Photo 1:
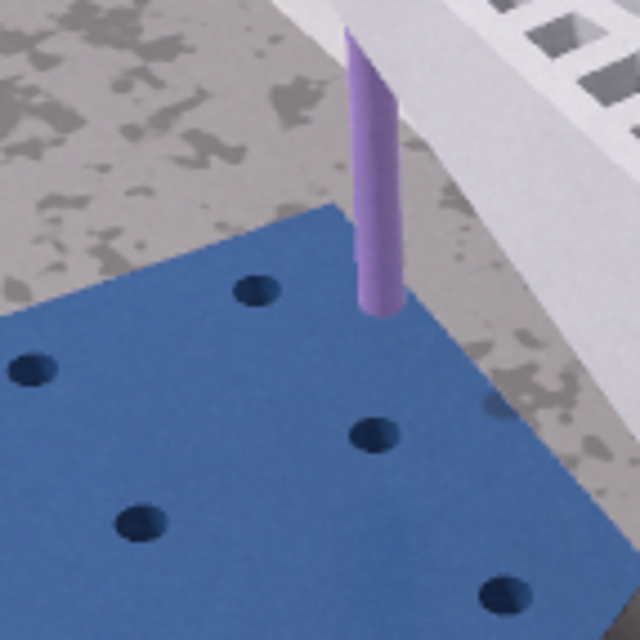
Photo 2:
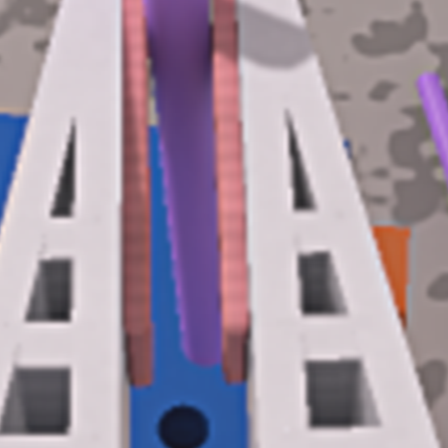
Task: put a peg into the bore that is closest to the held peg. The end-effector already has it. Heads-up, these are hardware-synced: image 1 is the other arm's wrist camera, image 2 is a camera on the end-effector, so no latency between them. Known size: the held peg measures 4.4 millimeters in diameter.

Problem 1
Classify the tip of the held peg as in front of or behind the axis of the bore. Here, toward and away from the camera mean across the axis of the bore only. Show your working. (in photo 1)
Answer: Photo 1: bottom at (382, 306), bore at (375, 434)
Photo 2: bottom at (207, 347), bore at (183, 429)
Let g be the gap along the axis, d the offset away from photo 1's camera, and s the offset to the right in photo 1
s ≈ 0.9 mm
In photo 1 it looks 12.3 mm out along the axis: 0.73 g + 0.68 d = 12.3
In photo 2 it looks 2.3 mm across the axis (right is positive): 0.58 d + 0.81 s = 2.3
Solving: g = 14.3 mm, d = 2.7 mm
=> behind
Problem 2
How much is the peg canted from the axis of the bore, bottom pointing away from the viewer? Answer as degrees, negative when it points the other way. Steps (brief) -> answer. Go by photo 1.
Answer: Bottom at (382, 306)
20 mm back along its center line: (375, 142)
If it were straight, that would be at (379, 137)
The difference has a component of 4.8 px toward the viewer
At about 6.74 px/mm, that's 4.8 / 6.74 = 0.7 mm
Its back end leans asin(0.7 / 20) = 2° that way, so its bottom points away from the viewer
=> 2
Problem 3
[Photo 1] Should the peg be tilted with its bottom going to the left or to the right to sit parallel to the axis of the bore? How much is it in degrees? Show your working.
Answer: Bottom at (382, 306)
20 mm back along its center line: (375, 142)
If it were straight, that would be at (379, 137)
The difference has a component of 4.5 px to the left
At about 11.11 px/mm, that's 4.5 / 11.11 = 0.4 mm
Its back end leans asin(0.4 / 20) = 1° that way, so its bottom points to the right
=> 1° left
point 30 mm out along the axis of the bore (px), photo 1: (370, 193)
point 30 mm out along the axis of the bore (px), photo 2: (179, 283)
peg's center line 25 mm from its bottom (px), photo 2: (195, 213)
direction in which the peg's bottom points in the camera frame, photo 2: [0.05, 0.55, 0.83]
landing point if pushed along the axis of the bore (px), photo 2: (207, 411)
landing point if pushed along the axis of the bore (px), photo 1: (383, 415)
